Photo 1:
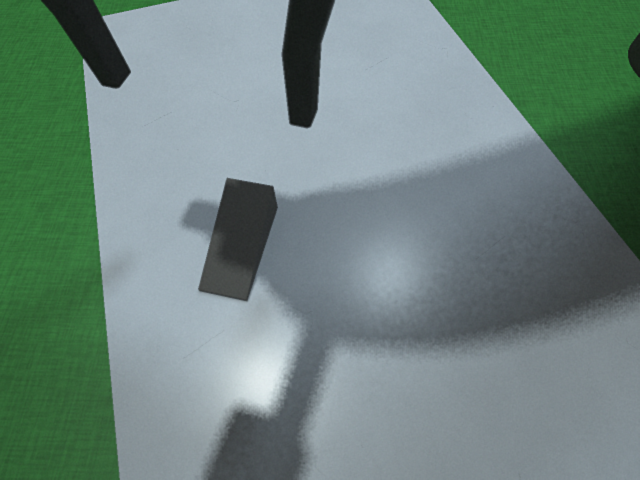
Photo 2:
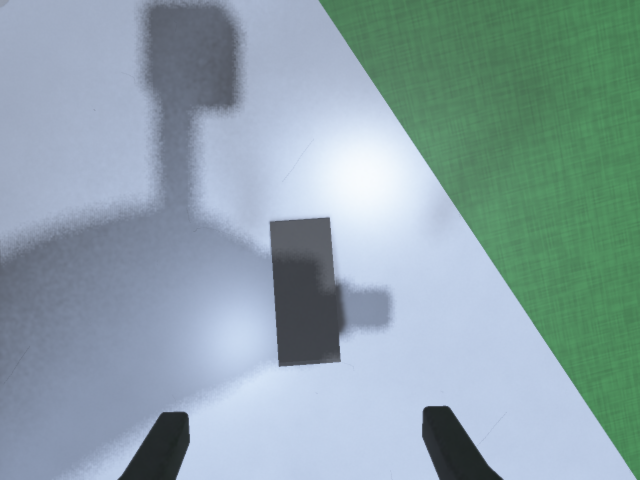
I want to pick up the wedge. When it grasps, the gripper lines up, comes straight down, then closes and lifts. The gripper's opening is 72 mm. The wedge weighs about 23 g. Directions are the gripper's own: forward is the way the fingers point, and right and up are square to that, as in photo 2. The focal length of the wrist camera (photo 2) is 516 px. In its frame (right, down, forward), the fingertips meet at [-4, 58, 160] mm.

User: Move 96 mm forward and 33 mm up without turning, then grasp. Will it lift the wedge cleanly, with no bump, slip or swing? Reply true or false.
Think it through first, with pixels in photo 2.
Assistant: Open fingertips: [229, 254] and [380, 252]
Their height above the table: 5 mm
Way in: clear.
The fingers overlap it by 5 mm from their tips.
Width at the pads: 28 mm
Once gripped, the pads press on it head-on.
Weight: about 23 g
Center of mass: [306, 304], 25 mm horizontally from the middle of where it's gripped
The pads can hold that.
Answer: true
